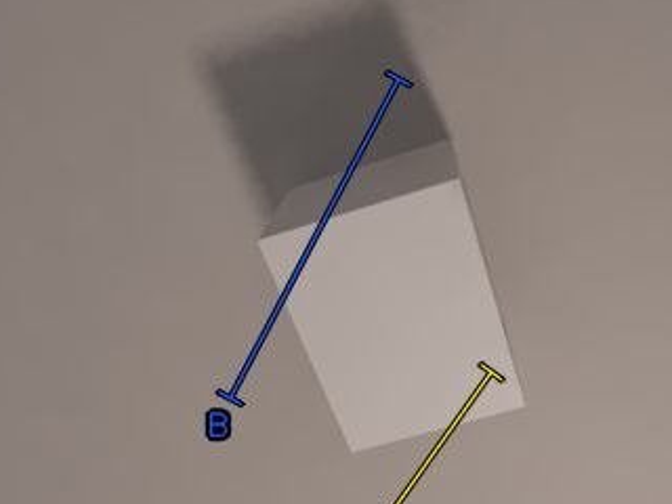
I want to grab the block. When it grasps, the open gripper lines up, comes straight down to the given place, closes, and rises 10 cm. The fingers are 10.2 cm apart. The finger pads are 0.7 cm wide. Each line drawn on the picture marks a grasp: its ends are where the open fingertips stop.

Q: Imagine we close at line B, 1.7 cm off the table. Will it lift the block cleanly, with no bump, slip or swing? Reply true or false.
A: false
